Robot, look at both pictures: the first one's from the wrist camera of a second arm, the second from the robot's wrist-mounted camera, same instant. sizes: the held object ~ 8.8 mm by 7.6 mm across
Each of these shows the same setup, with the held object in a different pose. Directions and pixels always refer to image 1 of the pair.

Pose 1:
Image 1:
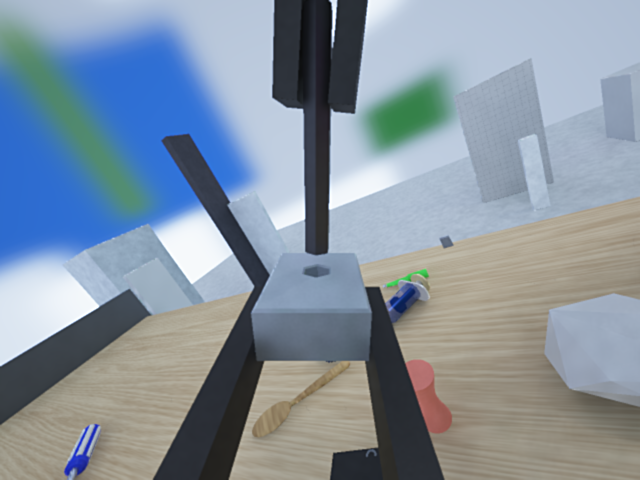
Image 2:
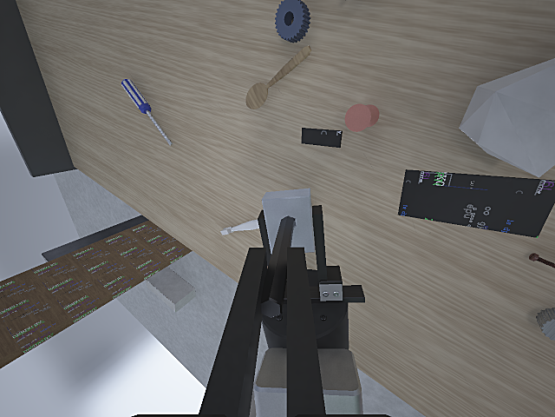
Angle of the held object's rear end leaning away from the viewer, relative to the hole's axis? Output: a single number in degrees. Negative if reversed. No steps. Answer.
1
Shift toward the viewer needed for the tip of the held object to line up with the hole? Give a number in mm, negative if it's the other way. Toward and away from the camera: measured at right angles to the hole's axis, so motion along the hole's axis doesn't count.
3.0
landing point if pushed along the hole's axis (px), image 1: (317, 266)

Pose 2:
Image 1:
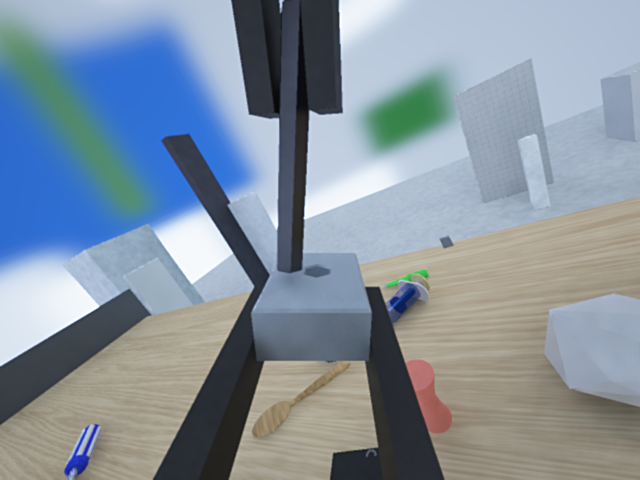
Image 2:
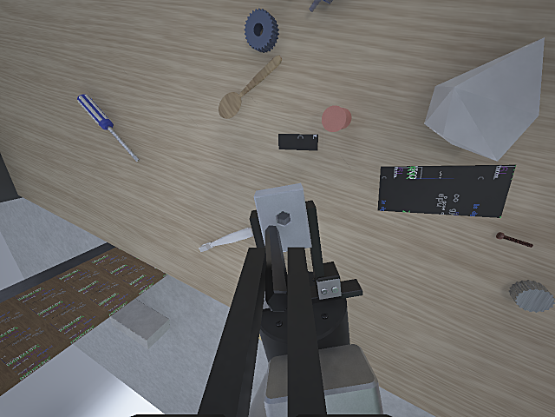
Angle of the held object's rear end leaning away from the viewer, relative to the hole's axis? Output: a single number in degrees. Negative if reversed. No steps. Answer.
3
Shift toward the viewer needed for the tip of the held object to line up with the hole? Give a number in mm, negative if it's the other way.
-4.5
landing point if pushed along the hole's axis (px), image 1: (289, 277)

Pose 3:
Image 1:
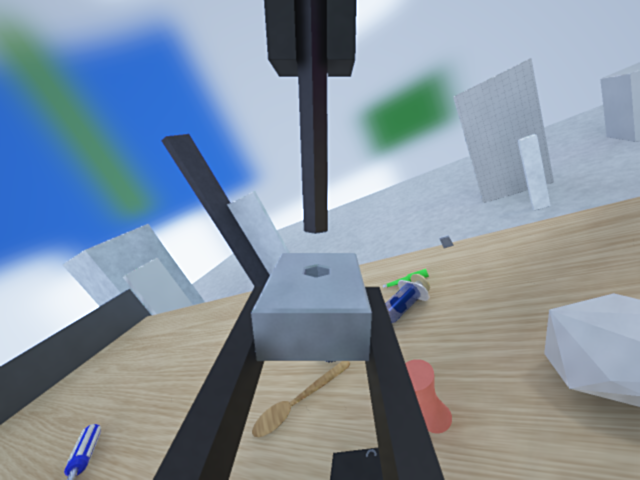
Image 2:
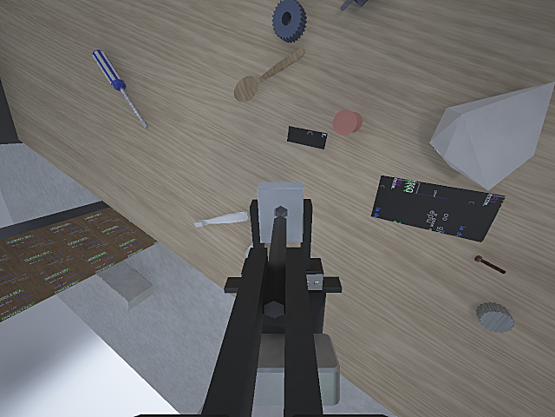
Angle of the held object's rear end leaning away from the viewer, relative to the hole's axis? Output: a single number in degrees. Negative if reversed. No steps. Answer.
0
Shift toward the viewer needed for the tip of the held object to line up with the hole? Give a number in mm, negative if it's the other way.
0.0
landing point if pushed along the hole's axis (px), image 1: (316, 270)
